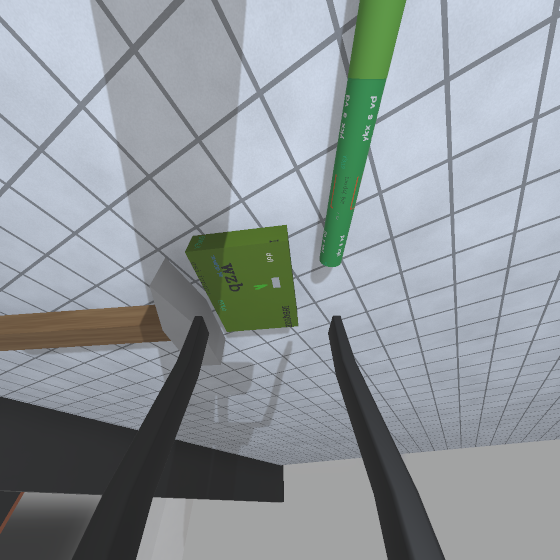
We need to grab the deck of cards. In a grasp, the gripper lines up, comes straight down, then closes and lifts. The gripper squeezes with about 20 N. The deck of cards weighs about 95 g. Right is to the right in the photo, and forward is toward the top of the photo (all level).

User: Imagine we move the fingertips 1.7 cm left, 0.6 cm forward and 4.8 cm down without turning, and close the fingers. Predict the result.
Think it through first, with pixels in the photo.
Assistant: Open fingertips: [196, 267] and [298, 266]
Their height above the table: 0.8 cm
Way in: clear.
The fingers overlap it by 1.1 cm from their tips.
Width at the pads: 6.9 cm
Once gripped, the pads press on it about 5° from head-on.
Weight: about 95 g
Center of mass: [252, 286], 2.0 cm horizontally from the middle of where it's gripped
The pads can hold that.
Answer: It's held firmly, and lifts cleanly.
